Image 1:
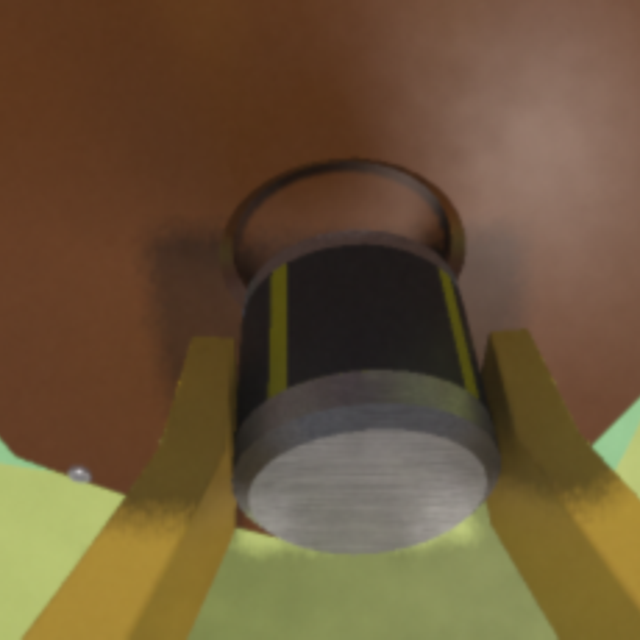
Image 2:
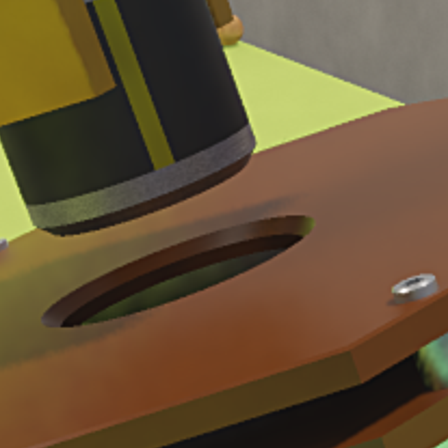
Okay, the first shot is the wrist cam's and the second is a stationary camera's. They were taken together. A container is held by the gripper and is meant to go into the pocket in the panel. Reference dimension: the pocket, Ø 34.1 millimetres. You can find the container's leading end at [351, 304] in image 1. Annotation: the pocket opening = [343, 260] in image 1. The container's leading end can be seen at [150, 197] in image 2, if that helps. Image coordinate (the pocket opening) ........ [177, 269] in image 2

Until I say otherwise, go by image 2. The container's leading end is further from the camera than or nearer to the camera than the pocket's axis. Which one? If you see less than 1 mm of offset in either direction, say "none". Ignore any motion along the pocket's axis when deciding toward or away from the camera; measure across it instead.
none
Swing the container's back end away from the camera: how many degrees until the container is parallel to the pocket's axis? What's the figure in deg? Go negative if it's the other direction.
0
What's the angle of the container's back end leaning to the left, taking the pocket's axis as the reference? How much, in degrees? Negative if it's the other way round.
0
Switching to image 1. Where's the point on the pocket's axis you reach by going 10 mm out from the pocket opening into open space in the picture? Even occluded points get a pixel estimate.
[347, 304]
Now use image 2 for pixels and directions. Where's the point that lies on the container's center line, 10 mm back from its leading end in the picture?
[123, 125]
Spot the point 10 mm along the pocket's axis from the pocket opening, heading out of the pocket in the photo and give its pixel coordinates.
[151, 198]
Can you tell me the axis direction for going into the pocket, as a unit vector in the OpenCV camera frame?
[0.34, 0.92, 0.18]
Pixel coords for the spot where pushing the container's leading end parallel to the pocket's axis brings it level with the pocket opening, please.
[177, 270]
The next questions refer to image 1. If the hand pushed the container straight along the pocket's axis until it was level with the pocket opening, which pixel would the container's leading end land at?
[347, 258]
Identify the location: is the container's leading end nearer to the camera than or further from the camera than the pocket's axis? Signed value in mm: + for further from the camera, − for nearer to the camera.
-0.2
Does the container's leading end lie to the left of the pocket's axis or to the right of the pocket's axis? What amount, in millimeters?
right, 0.6 mm
